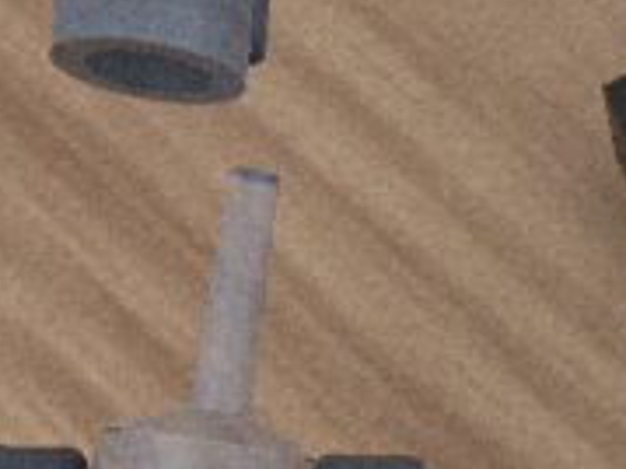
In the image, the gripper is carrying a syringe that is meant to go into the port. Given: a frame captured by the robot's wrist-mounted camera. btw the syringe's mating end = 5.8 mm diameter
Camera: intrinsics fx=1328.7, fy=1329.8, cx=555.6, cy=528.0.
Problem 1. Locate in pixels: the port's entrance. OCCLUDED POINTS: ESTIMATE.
[149, 73]
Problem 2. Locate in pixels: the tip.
[254, 175]
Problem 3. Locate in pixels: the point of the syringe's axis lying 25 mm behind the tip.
[212, 447]
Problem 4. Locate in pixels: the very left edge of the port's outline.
[82, 62]
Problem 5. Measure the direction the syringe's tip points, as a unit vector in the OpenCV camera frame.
[0.14, -0.99, 0.03]
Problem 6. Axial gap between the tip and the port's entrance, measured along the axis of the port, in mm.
2 mm
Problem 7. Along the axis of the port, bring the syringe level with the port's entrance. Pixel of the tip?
[256, 151]
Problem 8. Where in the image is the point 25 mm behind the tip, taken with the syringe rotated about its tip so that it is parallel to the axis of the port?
[233, 450]
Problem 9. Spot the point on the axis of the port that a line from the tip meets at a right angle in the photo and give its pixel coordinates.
[147, 101]
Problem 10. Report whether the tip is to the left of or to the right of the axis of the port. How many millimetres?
right, 9 mm
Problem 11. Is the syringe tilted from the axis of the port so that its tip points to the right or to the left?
right
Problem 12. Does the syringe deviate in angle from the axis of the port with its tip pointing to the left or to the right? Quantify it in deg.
right, 4 deg
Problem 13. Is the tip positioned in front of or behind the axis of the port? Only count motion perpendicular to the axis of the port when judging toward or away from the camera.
behind
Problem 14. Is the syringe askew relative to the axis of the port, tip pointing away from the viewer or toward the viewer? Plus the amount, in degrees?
0 deg
